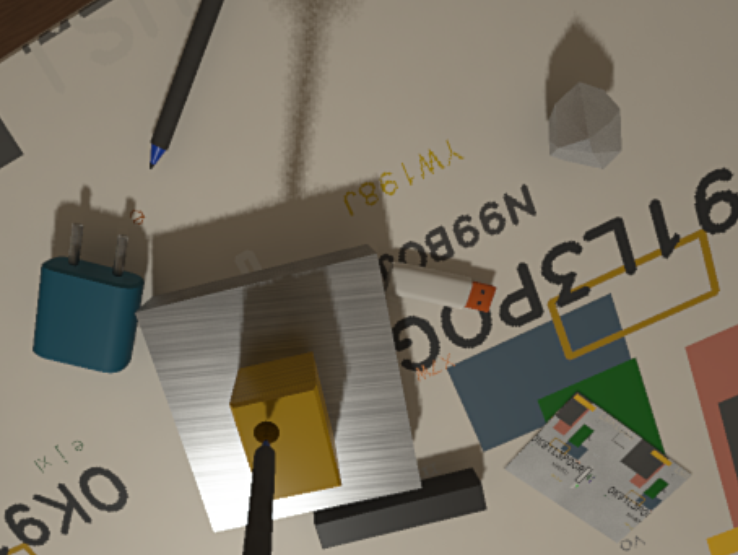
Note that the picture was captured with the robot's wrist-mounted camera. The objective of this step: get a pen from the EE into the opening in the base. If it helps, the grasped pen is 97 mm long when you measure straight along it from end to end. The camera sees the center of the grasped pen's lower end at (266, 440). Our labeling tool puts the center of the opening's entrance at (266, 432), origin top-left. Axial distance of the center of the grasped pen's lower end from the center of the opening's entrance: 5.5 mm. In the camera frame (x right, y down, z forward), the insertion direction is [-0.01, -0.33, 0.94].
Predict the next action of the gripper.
It's lined up and straight, so slide it straight in.
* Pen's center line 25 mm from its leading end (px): (262, 480)
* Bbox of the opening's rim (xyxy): [253, 421, 279, 444]
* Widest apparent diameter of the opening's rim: 26 px
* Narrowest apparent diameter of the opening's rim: 23 px
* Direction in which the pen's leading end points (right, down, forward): [-0.01, -0.33, 0.94]
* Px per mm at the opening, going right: 2.7
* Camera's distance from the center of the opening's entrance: 19.3 cm
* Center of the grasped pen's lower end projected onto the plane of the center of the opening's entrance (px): (266, 432)
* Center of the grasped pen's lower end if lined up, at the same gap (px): (265, 440)
